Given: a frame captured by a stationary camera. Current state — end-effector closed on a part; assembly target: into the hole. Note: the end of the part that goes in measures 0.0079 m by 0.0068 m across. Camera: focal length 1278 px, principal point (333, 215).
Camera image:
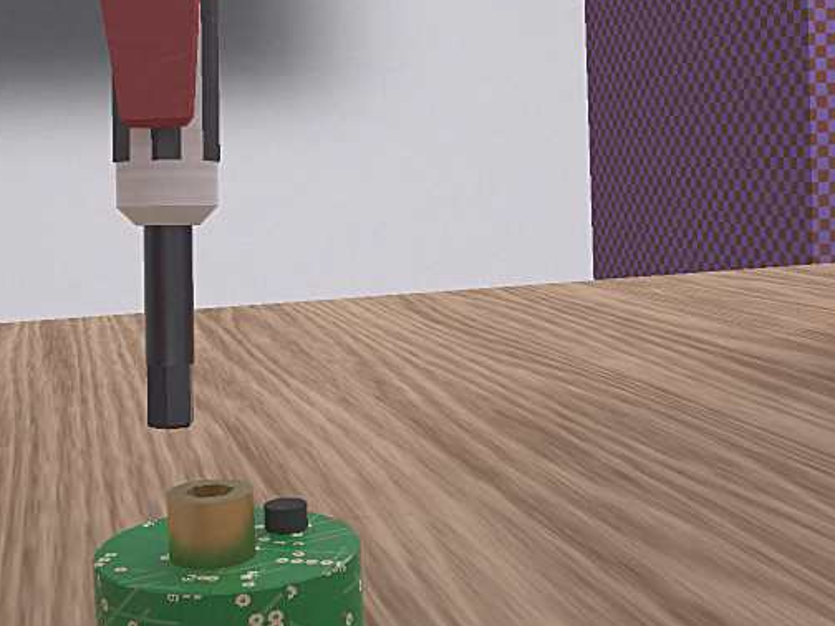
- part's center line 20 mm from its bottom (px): (169, 301)
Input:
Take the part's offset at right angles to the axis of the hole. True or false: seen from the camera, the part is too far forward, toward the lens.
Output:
False
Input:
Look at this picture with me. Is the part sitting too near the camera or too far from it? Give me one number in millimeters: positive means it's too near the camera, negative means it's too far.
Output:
-2.1 mm
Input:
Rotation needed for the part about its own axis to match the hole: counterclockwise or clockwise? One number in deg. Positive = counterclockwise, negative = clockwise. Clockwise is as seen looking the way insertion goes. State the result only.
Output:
-15.5
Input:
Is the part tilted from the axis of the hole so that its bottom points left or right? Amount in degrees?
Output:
left, 2.1°
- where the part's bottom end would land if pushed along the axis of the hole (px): (174, 489)
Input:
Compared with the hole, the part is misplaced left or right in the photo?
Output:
Left
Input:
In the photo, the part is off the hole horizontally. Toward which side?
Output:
The left side
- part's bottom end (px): (170, 426)
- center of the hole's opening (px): (209, 490)
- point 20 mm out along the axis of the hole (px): (203, 366)
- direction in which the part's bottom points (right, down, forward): [0.02, 1.00, -0.02]
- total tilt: 4.6°
